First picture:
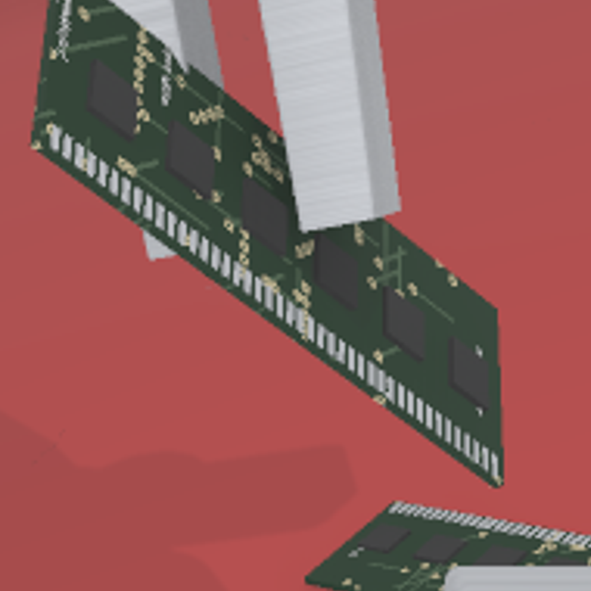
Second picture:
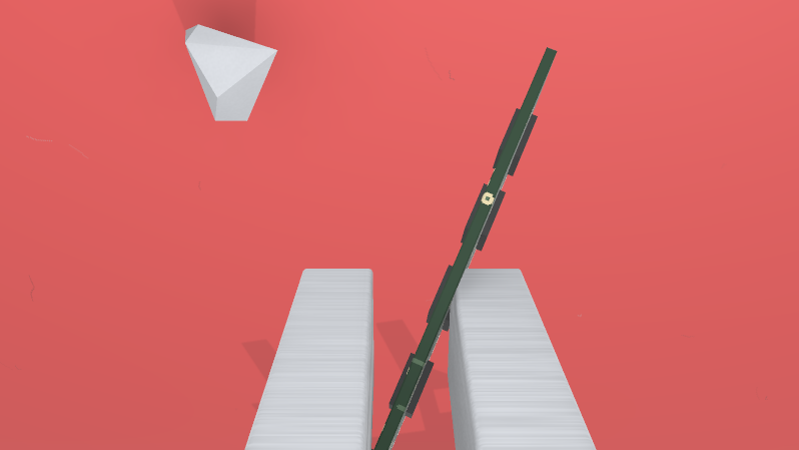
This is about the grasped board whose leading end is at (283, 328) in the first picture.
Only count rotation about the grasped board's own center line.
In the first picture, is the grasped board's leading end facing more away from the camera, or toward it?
toward
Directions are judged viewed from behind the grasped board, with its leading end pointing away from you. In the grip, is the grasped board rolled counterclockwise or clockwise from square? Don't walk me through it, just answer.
clockwise
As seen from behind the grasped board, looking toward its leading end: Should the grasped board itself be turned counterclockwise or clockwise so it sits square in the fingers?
counterclockwise
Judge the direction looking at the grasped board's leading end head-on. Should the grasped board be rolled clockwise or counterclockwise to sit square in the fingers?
clockwise
